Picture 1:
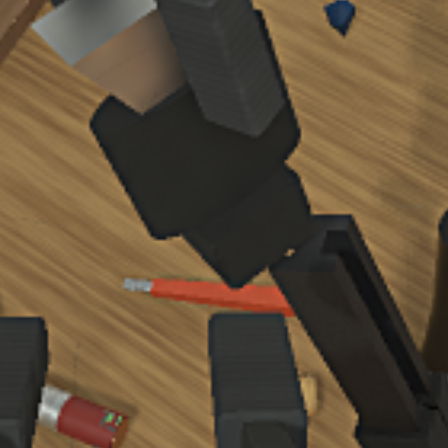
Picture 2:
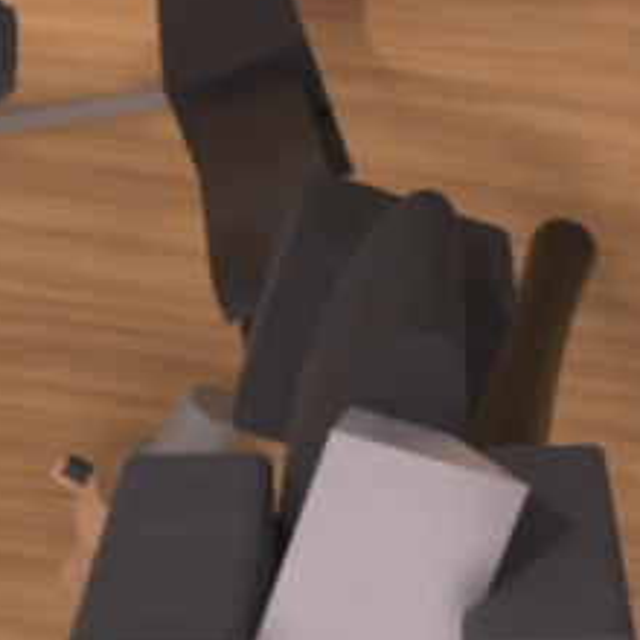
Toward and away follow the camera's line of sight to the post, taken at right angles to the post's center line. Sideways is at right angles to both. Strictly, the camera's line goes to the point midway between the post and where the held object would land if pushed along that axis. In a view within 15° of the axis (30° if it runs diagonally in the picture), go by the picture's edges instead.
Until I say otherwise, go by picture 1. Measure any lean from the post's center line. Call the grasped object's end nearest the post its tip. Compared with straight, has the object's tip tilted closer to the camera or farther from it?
Farther from the camera.
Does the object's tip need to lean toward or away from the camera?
It needs to lean toward the camera.
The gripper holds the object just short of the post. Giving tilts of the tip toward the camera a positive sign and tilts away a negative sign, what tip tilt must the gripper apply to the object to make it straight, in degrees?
+7°
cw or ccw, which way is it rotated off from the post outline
cw
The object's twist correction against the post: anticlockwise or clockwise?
The twist correction is anticlockwise.
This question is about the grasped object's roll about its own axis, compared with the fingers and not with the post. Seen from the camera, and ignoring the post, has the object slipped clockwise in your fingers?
Yes
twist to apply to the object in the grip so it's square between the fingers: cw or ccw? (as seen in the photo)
ccw
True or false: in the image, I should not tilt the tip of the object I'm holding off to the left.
True
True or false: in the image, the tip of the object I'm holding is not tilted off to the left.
False
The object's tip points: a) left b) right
a
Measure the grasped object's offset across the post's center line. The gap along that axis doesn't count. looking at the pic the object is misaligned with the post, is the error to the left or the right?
to the left
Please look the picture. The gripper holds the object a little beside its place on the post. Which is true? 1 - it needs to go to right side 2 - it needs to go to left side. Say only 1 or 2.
1
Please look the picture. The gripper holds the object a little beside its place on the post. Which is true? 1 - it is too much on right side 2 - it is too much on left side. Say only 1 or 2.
2
